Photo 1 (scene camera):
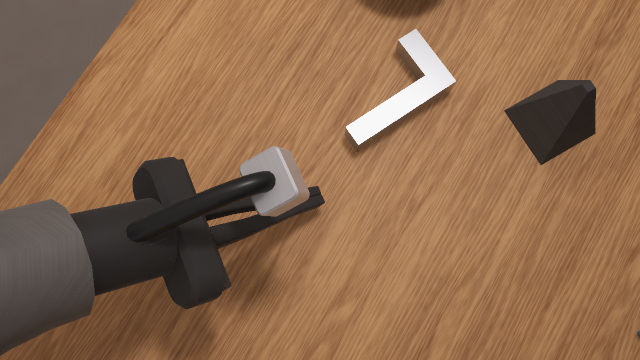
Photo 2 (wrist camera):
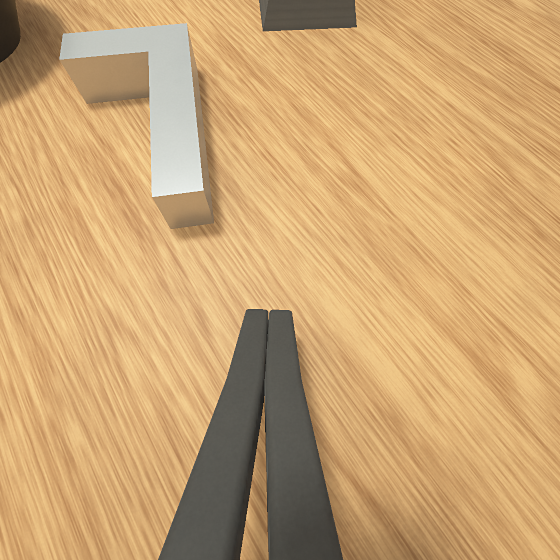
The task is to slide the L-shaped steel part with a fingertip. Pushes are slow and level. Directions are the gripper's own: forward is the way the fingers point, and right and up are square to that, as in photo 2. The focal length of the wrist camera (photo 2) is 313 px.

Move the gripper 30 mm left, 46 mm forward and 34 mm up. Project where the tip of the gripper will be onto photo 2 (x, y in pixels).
(202, 186)

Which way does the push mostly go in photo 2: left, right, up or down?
up

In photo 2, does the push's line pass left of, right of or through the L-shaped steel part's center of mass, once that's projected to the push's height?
Through it

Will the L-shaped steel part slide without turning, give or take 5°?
Yes.
